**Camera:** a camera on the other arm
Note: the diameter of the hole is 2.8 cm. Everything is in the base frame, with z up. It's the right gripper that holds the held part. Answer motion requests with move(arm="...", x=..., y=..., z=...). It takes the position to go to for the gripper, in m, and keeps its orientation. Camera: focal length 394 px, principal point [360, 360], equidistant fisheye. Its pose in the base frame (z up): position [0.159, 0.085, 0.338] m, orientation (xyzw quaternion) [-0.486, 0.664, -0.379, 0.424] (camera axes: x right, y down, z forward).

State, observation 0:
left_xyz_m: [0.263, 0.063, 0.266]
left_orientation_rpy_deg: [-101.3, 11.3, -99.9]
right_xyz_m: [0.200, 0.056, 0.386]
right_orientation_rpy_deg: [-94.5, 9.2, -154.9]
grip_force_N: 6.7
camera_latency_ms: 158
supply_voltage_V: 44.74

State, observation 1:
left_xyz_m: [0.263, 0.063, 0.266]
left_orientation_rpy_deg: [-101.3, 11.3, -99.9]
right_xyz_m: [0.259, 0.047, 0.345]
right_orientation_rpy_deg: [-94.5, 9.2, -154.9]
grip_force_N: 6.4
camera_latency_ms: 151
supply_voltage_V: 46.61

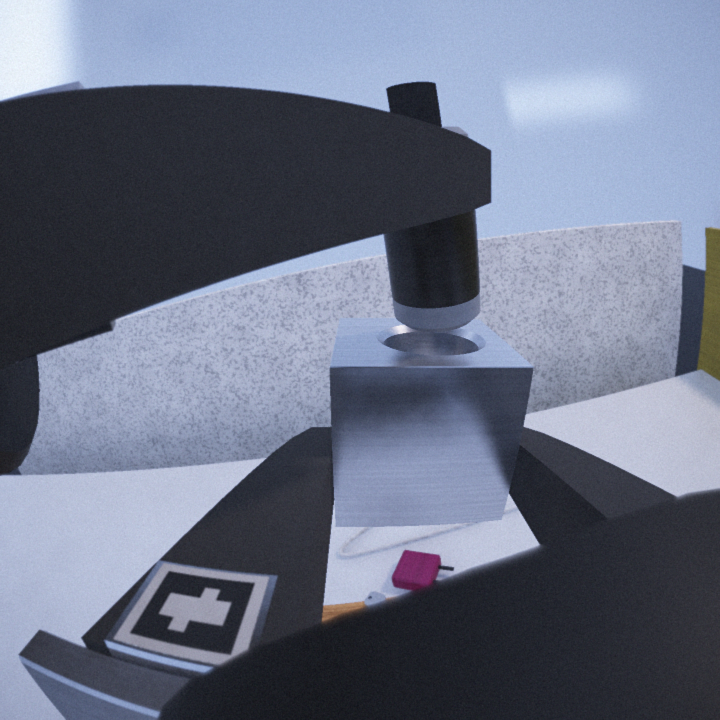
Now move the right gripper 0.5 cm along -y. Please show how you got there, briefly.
Now at [0.259, 0.047, 0.345]
Move by [0.000, -0.005, 0.000]
x: 0.259 + 0.000 = 0.259
y: 0.047 - 0.005 = 0.042
z: 0.345 + 0.000 = 0.345
Answer: move(arm="right", x=0.259, y=0.042, z=0.345)

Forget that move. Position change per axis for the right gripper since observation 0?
[0.059, -0.009, -0.041]

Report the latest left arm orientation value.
[-101.3, 11.3, -99.9]

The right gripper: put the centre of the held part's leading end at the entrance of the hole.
move(arm="right", x=0.258, y=0.050, z=0.339)
